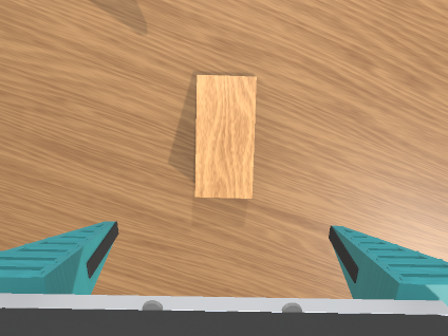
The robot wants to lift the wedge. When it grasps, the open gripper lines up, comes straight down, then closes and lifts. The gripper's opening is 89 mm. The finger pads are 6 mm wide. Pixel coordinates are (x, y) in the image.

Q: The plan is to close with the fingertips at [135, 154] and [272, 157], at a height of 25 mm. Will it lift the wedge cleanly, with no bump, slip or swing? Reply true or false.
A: false
